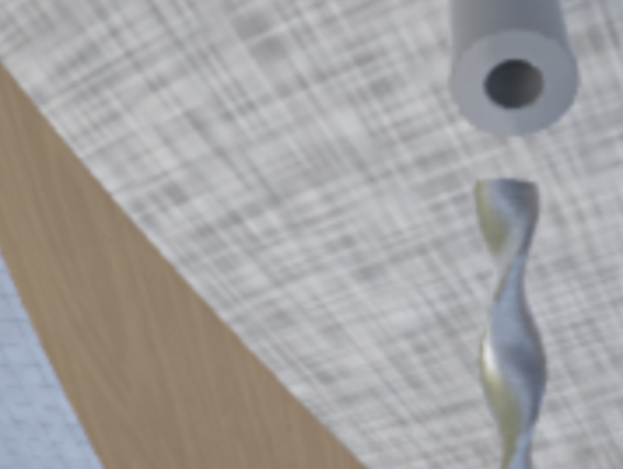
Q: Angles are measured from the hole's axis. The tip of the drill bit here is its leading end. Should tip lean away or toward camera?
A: away

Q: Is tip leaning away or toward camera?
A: toward

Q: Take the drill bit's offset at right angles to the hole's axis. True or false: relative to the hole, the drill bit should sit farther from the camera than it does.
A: False

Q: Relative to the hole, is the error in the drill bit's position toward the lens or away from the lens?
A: Away from the lens

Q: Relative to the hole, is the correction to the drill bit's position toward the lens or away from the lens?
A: Toward the lens

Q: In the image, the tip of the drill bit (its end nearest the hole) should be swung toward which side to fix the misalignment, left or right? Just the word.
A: left

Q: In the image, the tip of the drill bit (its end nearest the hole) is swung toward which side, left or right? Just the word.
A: right

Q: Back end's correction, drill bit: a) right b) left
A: a

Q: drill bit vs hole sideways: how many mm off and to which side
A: 4 mm, left
